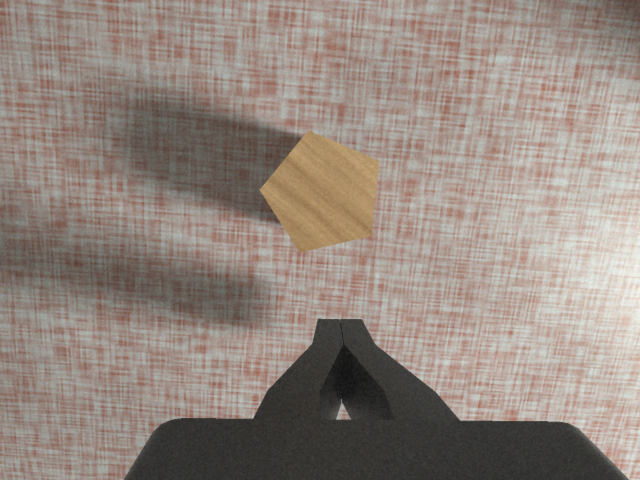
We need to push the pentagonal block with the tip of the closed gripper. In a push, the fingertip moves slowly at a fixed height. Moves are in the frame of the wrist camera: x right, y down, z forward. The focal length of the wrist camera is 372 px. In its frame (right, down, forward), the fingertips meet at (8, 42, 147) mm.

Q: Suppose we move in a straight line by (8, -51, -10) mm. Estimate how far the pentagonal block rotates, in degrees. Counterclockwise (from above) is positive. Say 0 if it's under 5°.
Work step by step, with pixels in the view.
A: The push goes from (339, 345) to (361, 214).
In the view, it goes mostly up.
The center of mass is at (322, 191).
The push's line passes right of the center of mass.
Pushing up, right of the center of mass, turns it counterclockwise.
Answer: 20

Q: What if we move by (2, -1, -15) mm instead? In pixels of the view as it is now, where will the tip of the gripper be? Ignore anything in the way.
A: (347, 355)
